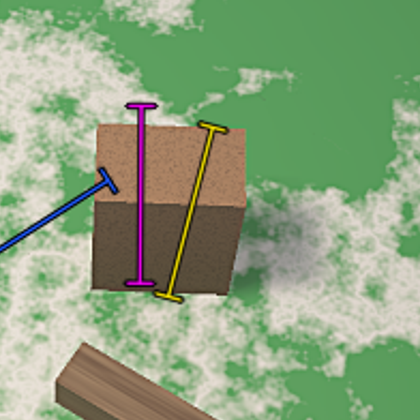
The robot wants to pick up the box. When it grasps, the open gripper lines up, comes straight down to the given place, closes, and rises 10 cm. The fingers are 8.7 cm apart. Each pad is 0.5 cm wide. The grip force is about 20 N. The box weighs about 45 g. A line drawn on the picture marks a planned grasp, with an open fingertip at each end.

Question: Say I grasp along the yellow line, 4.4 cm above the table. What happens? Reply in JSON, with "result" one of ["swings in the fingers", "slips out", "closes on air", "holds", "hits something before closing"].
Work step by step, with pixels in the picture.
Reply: Open fingertips: (168, 296) and (212, 127)
Way in: clear.
The fingers overlap it by 3.3 cm from their tips.
Width at the pads: 3.9 cm
Once gripped, the pads press on it about 10° from head-on.
Weight: about 45 g
Center of mass: (164, 212), 1.1 cm horizontally from the middle of where it's gripped
The pads can hold that.
Answer: {"result": "holds"}
